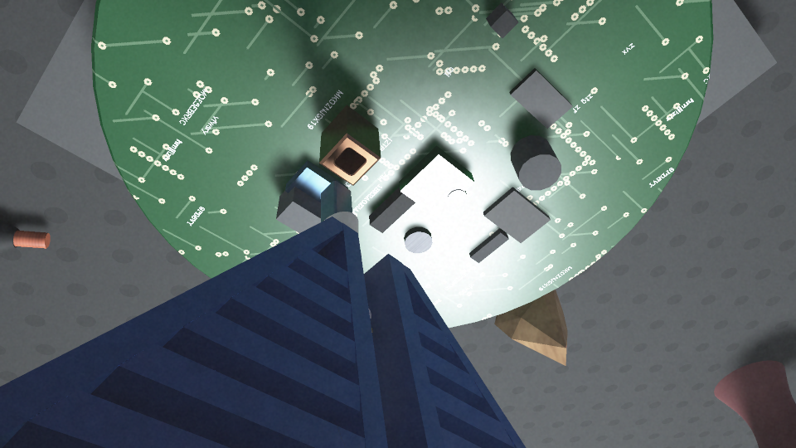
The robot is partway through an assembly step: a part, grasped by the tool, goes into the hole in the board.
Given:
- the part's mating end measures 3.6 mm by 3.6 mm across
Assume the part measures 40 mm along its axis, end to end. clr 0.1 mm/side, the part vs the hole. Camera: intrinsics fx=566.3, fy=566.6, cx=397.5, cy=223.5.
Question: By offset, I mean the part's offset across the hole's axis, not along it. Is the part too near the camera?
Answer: No
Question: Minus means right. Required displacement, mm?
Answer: -2.2 mm
